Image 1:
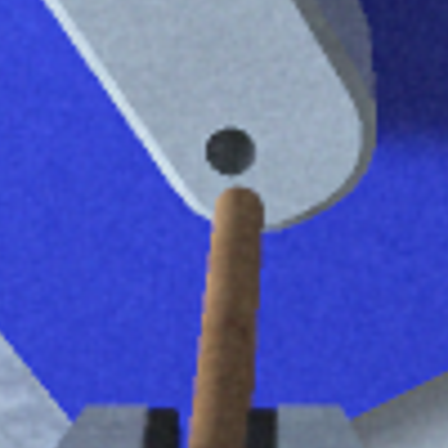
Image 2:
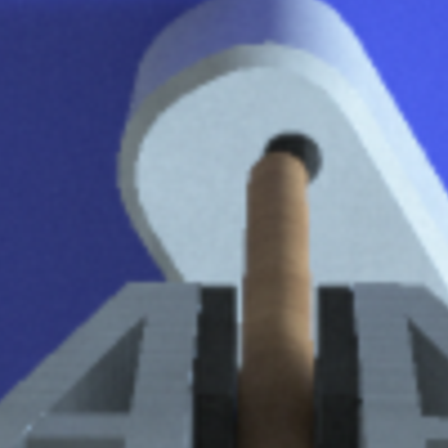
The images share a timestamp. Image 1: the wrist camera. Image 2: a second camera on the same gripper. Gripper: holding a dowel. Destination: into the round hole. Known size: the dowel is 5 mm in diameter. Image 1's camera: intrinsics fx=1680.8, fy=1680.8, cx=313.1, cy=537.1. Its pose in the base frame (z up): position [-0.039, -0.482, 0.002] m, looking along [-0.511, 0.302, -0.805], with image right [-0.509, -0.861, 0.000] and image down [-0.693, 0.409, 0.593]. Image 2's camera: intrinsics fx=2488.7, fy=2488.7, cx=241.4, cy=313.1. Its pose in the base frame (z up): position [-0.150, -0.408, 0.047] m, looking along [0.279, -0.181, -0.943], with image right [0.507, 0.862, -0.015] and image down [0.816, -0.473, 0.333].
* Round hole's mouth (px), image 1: x=230, y=152
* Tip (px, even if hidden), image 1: x=239, y=207
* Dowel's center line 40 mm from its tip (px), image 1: x=222, y=418
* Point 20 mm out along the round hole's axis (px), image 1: x=222, y=236
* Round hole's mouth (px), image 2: x=291, y=160
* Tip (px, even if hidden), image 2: x=277, y=179
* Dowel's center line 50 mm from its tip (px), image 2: x=275, y=394
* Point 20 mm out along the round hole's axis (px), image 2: x=292, y=228
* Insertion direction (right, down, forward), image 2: [0.02, -0.33, 0.94]
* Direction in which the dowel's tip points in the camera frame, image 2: [0.02, -0.33, 0.94]
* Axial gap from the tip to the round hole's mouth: 11 mm
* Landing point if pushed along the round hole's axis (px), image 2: x=277, y=145
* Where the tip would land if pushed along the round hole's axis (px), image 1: x=243, y=164
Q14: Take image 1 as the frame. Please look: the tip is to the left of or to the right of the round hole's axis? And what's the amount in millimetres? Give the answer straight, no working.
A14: Right, 1 mm
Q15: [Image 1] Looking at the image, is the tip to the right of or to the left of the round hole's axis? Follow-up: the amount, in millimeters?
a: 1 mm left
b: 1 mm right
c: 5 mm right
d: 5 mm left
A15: b
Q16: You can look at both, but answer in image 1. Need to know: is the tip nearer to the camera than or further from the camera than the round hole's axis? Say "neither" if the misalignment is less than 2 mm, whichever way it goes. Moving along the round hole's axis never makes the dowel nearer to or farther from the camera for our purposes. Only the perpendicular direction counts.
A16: neither
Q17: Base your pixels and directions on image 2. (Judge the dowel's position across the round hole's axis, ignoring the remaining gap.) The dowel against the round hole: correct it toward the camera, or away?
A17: away
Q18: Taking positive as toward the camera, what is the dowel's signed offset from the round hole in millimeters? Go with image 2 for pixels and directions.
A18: +1 mm
